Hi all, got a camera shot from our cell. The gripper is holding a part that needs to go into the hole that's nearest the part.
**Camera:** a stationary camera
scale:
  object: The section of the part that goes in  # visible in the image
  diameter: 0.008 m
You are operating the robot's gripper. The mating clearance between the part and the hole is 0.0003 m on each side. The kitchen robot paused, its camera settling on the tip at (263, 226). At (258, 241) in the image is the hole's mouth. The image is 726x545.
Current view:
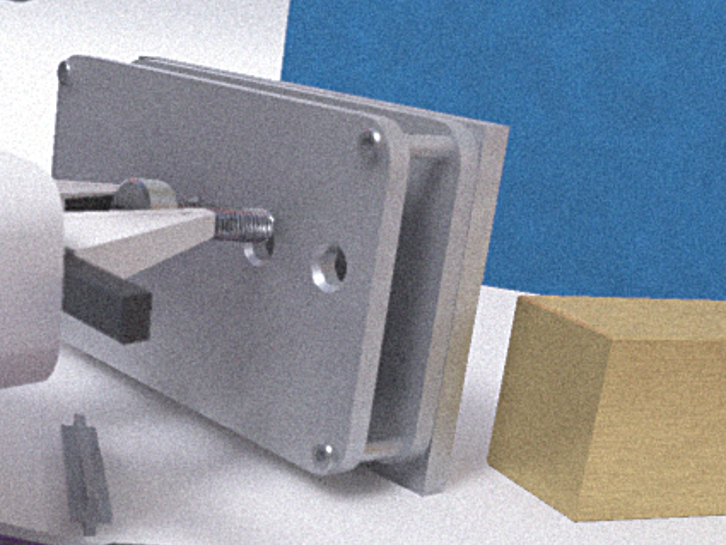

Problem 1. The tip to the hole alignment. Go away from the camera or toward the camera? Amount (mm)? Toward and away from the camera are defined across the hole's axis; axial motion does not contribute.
4 mm away
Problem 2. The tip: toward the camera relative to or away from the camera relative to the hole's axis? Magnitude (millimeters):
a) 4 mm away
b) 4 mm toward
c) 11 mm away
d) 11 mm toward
b
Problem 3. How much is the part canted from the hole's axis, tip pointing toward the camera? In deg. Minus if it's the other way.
-1
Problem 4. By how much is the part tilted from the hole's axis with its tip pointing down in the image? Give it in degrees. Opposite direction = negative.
5
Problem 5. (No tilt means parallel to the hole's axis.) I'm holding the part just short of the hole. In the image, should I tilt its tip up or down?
Up
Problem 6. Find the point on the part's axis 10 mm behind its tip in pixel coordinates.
(228, 223)
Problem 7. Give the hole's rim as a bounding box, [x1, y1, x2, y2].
[246, 223, 270, 260]
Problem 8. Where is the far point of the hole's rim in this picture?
(246, 242)
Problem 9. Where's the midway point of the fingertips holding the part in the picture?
(178, 210)
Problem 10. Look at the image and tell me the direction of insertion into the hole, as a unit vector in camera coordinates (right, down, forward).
[0.80, -0.09, 0.59]
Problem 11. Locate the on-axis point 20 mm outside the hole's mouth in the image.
(188, 243)
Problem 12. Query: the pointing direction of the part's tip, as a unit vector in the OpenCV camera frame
[0.79, -0.01, 0.61]
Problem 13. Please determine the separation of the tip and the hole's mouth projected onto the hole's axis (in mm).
2
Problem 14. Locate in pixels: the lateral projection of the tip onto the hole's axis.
(253, 242)
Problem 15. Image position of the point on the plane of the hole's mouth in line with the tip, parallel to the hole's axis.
(268, 226)
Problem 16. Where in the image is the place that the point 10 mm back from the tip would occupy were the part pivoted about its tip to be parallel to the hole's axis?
(228, 227)
